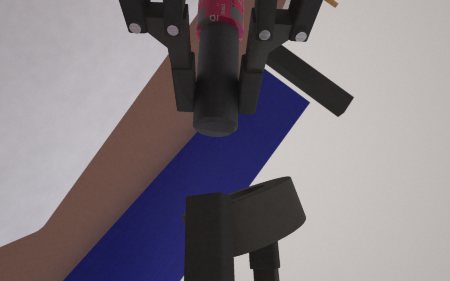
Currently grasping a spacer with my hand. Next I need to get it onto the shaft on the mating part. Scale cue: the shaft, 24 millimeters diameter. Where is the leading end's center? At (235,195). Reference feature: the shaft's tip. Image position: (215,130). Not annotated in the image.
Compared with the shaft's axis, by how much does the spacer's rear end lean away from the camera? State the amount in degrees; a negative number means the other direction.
+13

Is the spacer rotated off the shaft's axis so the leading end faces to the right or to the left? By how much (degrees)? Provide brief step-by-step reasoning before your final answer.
Leading end at (235,195)
10 mm back along its center line: (242,215)
If it were straight, that would be at (235,216)
The difference has a component of 7.6 px to the right
At about 2.1 px/mm, that's 7.6 / 2.1 = 3.6 mm
Its rear end leans asin(3.6 / 10) = 21° that way, so its leading end points to the left
So: Left, 21°
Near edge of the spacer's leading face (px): (244,198)
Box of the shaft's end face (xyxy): [196, 122, 233, 136]
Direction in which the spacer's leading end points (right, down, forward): [-0.33, -0.93, 0.13]
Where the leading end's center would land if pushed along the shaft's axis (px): (237,131)
